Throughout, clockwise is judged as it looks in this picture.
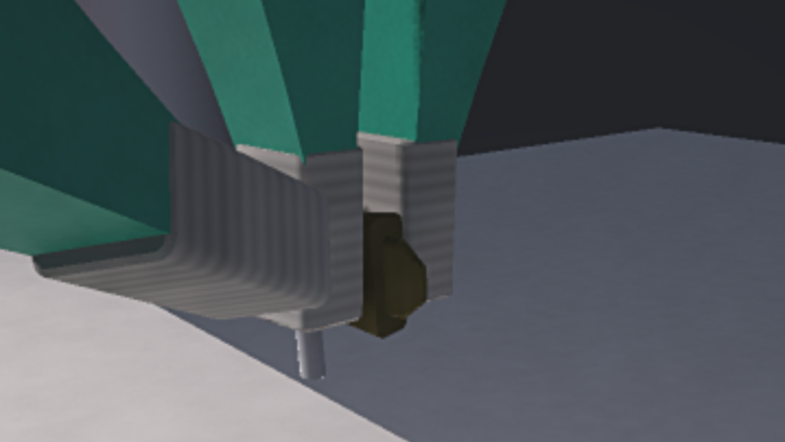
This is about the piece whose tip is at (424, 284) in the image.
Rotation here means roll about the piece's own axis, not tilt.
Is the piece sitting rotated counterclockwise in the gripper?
yes

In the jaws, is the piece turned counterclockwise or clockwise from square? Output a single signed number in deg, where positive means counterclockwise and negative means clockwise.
6
